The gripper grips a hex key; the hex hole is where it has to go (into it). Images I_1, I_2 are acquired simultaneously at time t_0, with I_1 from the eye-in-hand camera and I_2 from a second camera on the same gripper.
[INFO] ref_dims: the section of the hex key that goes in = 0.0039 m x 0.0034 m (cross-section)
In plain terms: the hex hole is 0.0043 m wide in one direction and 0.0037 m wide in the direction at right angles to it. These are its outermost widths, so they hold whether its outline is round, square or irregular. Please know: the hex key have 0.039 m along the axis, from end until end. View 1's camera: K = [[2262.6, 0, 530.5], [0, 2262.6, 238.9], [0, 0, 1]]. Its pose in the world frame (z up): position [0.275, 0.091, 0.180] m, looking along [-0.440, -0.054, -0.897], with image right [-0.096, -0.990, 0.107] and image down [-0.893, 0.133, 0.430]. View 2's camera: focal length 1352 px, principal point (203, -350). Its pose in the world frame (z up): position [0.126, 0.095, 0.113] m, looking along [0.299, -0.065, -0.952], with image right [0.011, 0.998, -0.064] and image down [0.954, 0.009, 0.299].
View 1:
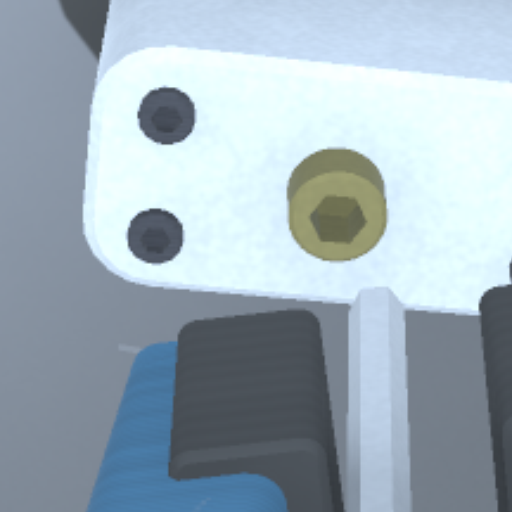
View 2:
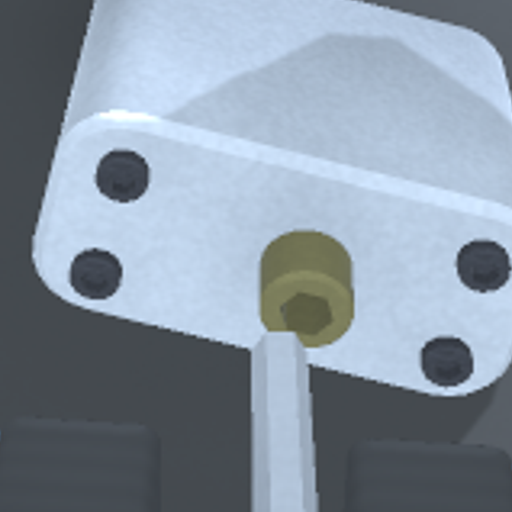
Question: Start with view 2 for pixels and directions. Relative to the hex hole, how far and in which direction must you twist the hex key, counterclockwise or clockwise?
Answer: Twist it 13.1° clockwise.
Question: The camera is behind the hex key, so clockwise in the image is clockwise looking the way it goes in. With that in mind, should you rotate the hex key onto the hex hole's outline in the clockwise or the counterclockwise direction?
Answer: Rotate it in the clockwise direction.
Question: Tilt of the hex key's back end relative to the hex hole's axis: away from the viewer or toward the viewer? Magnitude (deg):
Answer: 0.6 degrees toward
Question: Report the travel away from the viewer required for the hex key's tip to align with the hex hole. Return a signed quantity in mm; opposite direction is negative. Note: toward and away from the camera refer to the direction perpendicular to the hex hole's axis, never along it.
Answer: +4
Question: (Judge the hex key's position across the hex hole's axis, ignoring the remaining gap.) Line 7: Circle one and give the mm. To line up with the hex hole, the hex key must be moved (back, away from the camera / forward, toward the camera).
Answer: Back, away from the camera, 4 mm
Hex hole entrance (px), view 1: (338, 219)
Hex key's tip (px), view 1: (376, 307)
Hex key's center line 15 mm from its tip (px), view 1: (377, 415)
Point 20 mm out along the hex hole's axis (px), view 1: (347, 349)
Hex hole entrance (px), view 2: (306, 314)
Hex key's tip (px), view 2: (279, 349)
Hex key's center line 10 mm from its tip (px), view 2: (283, 473)
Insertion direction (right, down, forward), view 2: [0.06, -0.30, 0.95]
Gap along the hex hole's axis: 7 mm
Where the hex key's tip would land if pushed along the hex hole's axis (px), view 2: (280, 272)
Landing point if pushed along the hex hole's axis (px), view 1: (372, 262)
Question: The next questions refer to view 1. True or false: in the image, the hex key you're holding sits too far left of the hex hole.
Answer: False
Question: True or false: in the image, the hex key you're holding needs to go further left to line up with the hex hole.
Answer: True
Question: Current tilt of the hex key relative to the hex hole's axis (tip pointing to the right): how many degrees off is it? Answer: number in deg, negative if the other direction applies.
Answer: +2.3
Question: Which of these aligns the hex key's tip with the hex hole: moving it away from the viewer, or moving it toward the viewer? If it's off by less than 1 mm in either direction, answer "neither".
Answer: Toward
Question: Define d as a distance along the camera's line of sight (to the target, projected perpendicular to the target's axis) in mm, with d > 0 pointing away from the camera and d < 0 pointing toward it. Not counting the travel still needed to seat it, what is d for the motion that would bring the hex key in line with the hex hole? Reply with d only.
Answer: -4
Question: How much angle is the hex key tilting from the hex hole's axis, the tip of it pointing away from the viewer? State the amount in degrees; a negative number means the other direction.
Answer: -0.8
